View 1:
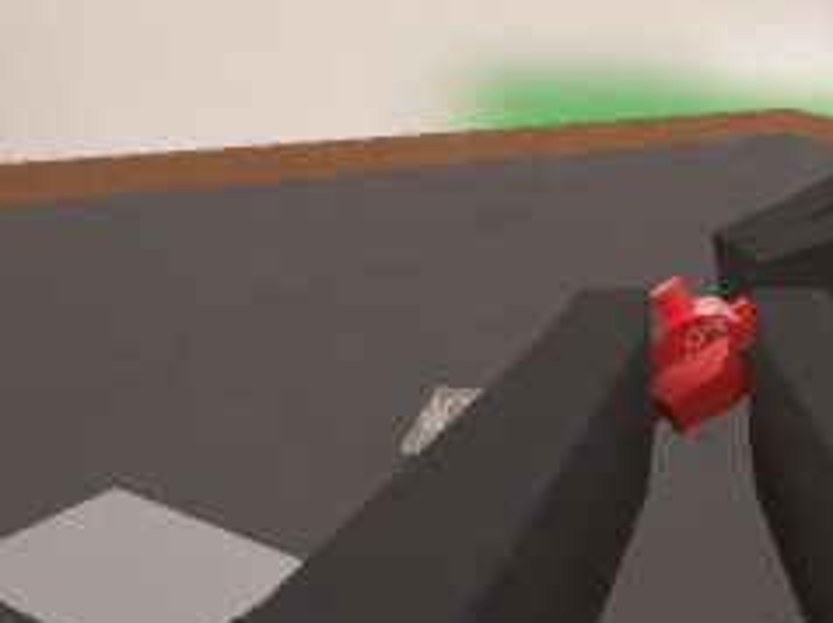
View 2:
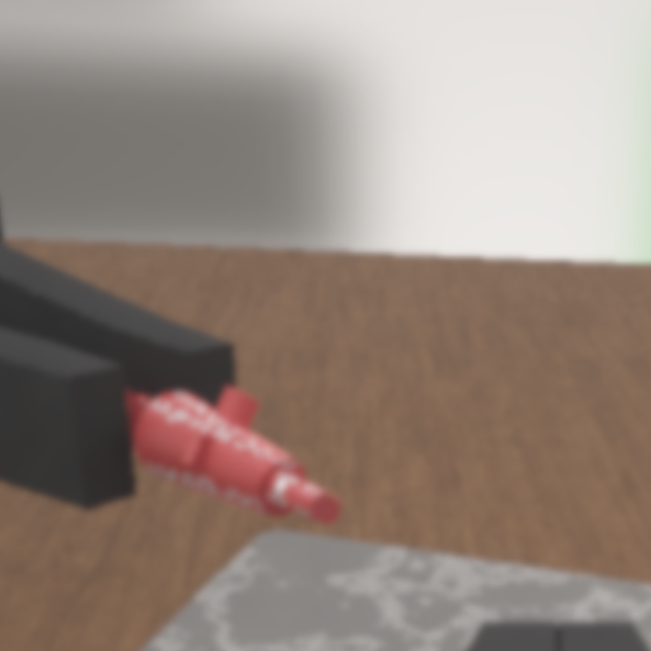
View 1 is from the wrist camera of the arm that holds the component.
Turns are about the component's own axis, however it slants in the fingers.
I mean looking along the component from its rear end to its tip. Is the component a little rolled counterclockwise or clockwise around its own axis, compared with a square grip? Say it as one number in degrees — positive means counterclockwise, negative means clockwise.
31.3

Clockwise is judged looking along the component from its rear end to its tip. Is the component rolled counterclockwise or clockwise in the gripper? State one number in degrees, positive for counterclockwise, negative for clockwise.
31.3

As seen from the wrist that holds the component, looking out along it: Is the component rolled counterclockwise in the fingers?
Yes
